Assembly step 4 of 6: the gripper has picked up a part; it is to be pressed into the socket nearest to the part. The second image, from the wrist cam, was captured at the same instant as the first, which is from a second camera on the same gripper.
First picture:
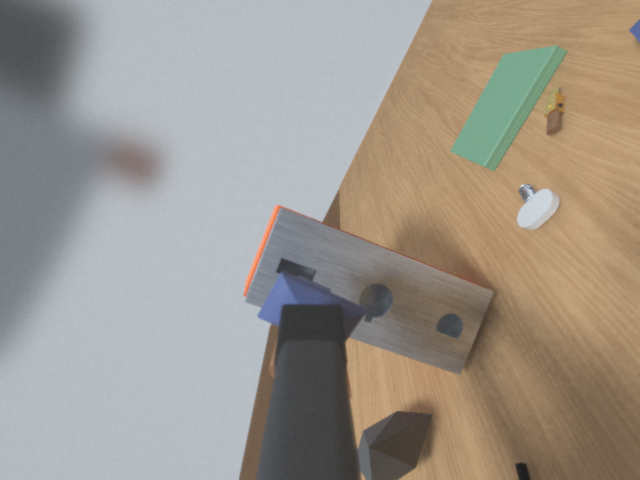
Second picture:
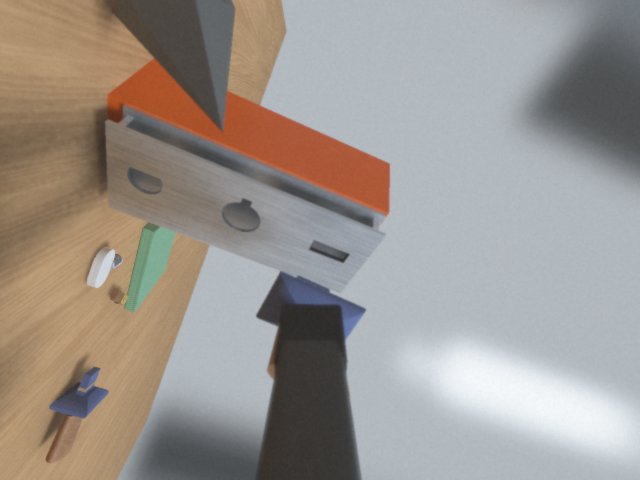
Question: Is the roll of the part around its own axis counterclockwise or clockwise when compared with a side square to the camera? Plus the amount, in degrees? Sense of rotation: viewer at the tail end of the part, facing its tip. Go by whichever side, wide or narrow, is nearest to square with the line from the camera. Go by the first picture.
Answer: Clockwise, 26.7 degrees
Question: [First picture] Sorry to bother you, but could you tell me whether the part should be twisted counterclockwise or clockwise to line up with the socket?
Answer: Counterclockwise
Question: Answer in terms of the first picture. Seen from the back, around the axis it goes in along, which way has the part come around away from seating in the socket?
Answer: Clockwise
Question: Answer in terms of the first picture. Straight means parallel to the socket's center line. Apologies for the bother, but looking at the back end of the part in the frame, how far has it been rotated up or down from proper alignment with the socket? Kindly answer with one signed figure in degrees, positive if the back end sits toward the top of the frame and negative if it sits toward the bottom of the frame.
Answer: -20.1°
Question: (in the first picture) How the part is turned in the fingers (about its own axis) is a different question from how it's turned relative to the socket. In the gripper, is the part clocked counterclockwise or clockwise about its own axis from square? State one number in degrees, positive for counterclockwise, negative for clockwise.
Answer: -26.5
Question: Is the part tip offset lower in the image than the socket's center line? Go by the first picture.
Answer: Yes
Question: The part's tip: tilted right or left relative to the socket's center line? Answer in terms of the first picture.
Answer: Right
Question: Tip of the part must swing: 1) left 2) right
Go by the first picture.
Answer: 1
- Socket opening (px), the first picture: [296, 271]
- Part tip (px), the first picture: [312, 285]
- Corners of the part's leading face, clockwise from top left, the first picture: [299, 275], [330, 288], [325, 296], [295, 282]
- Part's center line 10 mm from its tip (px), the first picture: [312, 298]
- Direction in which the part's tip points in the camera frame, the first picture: [-0.01, -0.42, 0.91]
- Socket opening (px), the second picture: [329, 251]
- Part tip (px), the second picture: [311, 285]
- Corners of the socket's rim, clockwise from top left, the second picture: [314, 241], [348, 254], [342, 262], [309, 249]
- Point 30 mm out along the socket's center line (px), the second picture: [320, 300]
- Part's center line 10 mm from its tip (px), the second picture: [311, 298]
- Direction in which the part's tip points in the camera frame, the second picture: [-0.01, -0.42, 0.91]
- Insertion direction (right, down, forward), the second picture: [0.14, -0.70, 0.70]
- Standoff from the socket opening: 24 mm
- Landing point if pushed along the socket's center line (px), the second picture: [319, 247]
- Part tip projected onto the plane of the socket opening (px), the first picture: [306, 276]
